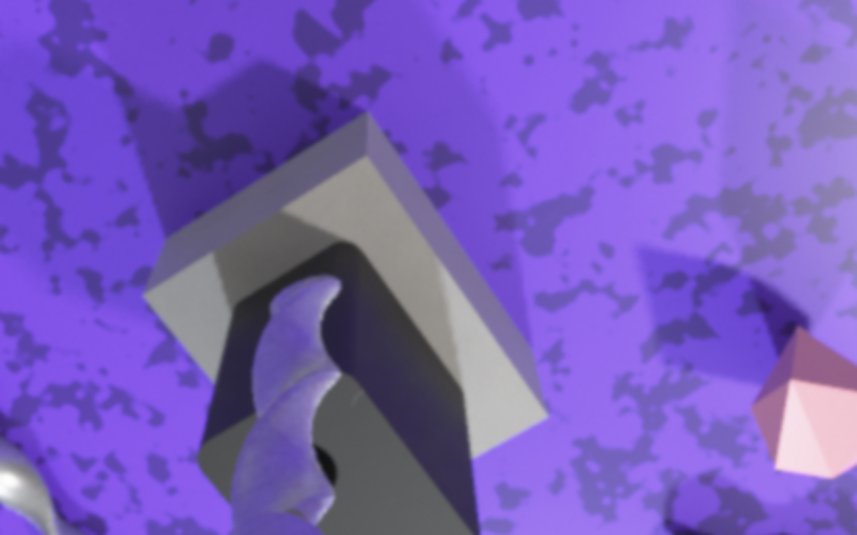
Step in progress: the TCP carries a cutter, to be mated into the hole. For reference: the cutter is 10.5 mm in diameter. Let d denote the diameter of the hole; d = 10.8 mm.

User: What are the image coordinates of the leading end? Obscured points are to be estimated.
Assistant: (305, 296)
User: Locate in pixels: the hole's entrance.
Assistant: (301, 473)
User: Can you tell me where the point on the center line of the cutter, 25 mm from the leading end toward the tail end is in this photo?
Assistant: (295, 384)
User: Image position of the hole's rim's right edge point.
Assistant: (337, 476)
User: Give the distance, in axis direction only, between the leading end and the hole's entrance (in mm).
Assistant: 3
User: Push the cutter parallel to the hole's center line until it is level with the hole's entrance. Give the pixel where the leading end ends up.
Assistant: (306, 288)
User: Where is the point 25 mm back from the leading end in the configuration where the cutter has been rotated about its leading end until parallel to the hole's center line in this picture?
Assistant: (293, 387)
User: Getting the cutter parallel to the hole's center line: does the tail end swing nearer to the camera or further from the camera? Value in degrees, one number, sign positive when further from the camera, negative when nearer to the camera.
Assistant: 1
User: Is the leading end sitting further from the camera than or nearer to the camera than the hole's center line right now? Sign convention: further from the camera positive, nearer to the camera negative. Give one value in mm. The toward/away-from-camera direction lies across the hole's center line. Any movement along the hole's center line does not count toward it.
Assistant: -30
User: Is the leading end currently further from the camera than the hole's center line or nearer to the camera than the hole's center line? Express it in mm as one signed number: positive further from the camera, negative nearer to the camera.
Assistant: -30
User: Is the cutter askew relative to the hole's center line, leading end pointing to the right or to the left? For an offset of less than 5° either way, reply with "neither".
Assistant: neither
